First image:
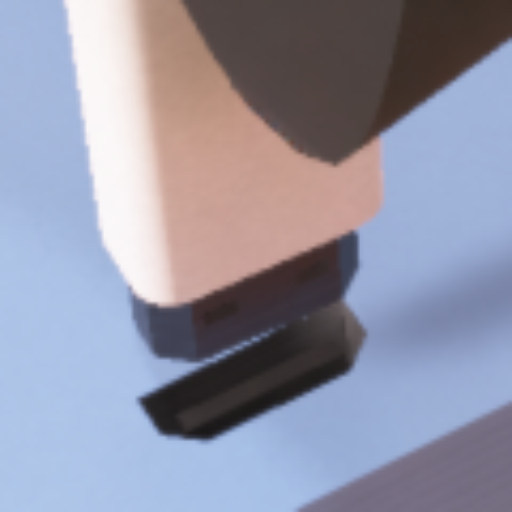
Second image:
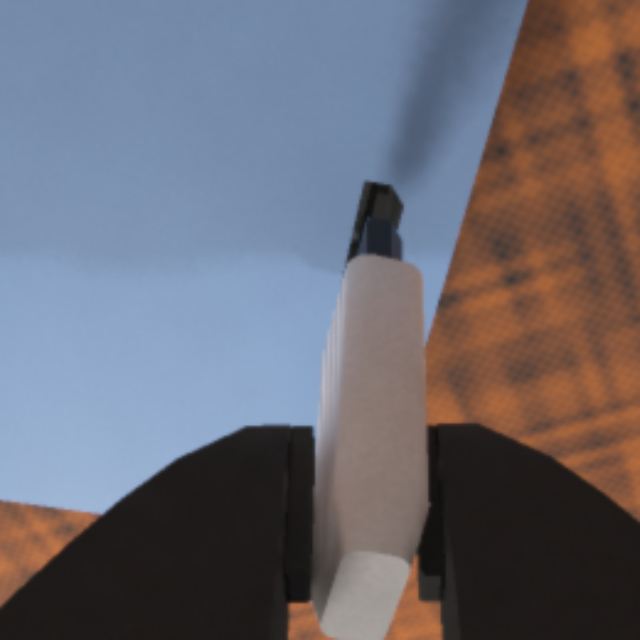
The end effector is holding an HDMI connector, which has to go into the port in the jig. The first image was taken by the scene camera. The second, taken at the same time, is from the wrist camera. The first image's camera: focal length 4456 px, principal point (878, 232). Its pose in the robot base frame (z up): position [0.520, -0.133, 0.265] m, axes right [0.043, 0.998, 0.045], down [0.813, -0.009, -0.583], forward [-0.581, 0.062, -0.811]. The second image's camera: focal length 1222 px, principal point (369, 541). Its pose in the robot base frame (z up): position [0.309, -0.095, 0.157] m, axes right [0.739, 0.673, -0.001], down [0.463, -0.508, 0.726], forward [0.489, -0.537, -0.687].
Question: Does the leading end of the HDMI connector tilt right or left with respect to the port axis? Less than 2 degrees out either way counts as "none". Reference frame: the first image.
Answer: none
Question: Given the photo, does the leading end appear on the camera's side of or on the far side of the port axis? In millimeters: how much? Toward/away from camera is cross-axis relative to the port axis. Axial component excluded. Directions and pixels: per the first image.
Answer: 0 mm
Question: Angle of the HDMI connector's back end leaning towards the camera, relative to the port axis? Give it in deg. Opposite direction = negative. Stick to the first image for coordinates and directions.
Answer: -1.4
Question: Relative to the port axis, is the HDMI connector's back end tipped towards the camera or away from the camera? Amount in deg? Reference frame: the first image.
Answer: away, 1.4 degrees
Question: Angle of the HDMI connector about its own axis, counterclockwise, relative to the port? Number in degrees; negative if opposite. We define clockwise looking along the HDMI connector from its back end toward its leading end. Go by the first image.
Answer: -1.8
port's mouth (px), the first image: (260, 377)
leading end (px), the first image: (254, 307)
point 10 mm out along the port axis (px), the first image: (249, 285)
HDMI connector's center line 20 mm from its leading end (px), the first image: (232, 103)
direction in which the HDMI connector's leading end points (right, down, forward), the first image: [-0.05, 0.60, 0.80]
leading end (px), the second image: (372, 272)
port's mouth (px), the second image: (373, 238)
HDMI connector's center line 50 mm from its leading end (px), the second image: (364, 598)
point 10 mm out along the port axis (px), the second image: (373, 288)
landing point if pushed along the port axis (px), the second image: (372, 236)
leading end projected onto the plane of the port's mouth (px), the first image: (262, 373)
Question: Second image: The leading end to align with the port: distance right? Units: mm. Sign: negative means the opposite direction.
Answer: 0
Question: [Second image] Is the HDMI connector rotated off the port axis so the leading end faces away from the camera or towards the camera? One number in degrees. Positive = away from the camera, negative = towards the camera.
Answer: 1.1
